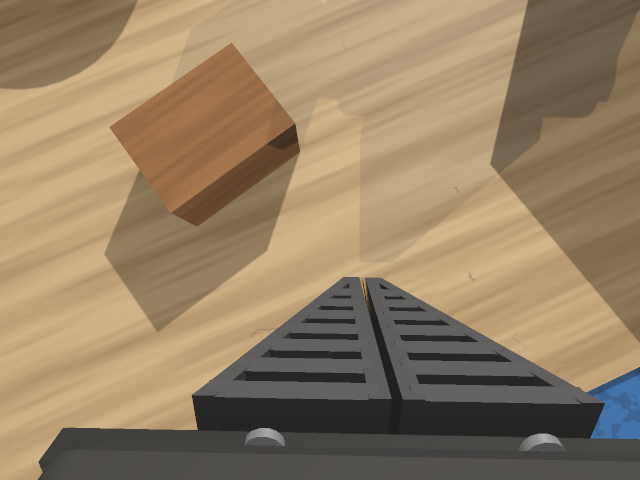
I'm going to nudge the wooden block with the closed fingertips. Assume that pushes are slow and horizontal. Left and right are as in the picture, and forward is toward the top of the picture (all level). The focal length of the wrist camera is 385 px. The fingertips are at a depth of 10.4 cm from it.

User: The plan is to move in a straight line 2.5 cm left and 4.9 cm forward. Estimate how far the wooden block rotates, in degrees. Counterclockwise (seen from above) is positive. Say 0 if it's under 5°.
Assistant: 26
